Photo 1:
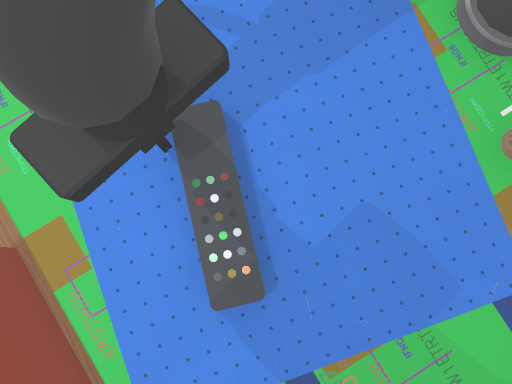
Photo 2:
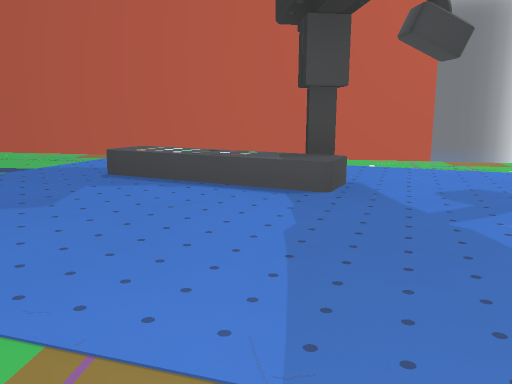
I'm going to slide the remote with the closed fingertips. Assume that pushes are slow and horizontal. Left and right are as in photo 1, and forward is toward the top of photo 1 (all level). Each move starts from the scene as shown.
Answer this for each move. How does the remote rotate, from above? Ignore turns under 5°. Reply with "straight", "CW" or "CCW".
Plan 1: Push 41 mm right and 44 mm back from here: CW
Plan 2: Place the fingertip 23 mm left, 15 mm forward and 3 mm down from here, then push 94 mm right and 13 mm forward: CW
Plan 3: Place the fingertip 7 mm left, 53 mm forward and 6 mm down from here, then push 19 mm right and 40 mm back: straight
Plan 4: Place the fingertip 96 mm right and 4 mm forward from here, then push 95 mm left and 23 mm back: CCW
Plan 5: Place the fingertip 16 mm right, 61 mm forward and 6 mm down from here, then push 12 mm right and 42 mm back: straight
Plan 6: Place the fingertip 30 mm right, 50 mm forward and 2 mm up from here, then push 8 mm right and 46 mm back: straight
